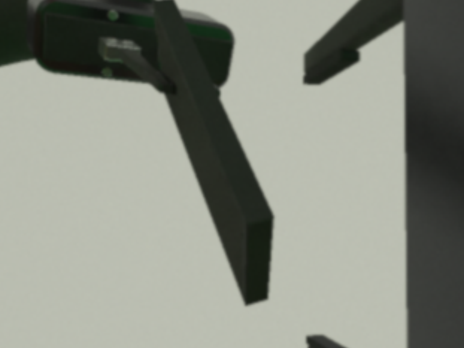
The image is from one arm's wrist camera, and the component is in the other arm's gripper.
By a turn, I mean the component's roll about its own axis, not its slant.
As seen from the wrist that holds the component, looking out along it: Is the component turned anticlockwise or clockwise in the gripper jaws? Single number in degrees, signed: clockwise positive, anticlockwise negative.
18.0
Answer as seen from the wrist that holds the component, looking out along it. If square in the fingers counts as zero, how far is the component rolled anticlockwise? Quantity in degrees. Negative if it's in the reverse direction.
-18.0
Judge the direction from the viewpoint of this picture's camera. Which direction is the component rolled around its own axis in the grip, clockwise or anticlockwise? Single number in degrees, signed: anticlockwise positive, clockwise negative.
18.0
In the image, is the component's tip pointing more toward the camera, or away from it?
Toward
